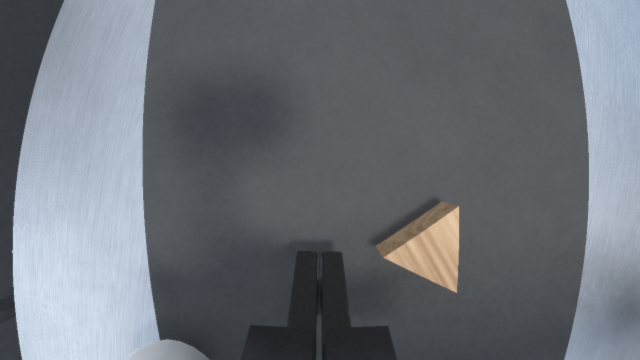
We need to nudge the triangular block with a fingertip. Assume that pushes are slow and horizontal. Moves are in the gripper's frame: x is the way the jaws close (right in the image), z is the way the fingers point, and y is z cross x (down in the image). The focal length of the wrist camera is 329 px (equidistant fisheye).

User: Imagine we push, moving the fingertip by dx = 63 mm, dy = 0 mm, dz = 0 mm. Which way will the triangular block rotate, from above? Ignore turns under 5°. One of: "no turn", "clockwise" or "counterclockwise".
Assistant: counterclockwise

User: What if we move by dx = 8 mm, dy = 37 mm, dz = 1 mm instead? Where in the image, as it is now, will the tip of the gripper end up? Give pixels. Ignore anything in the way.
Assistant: (332, 323)

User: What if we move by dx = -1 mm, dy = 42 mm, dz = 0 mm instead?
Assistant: (317, 331)
